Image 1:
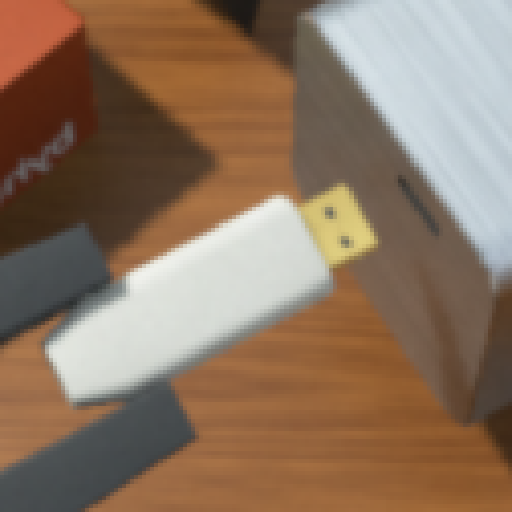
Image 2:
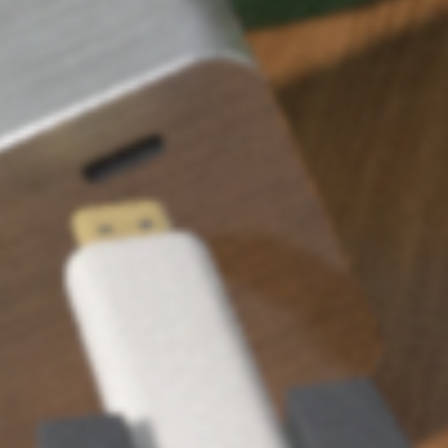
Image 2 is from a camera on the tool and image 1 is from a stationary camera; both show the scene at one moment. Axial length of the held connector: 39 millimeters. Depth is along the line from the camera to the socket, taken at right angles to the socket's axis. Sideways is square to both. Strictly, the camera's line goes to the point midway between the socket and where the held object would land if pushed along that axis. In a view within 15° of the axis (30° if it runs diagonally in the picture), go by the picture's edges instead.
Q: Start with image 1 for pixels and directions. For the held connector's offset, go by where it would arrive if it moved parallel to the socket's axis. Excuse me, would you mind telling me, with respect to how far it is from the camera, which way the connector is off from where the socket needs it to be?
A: Too far from the camera
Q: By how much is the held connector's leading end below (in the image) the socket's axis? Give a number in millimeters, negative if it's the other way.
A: -2
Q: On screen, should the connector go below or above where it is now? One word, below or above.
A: below
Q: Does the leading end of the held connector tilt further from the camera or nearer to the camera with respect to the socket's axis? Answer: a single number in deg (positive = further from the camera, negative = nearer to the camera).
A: 0
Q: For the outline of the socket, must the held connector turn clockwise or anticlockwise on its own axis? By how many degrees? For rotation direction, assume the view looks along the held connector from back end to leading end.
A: 20° anticlockwise
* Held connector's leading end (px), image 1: (360, 215)
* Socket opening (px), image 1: (418, 206)
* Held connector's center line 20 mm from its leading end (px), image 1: (206, 297)
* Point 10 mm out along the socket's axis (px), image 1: (342, 246)
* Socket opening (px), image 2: (123, 159)
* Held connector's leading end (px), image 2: (117, 214)
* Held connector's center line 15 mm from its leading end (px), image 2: (159, 327)
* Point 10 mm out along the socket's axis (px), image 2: (150, 227)
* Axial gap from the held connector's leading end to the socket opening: 6 mm
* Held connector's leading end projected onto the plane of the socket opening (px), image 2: (101, 174)
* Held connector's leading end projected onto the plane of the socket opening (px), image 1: (406, 191)
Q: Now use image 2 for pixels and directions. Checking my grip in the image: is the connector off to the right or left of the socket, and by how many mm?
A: Left, 2 mm
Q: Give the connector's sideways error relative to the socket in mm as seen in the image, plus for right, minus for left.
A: -2 mm
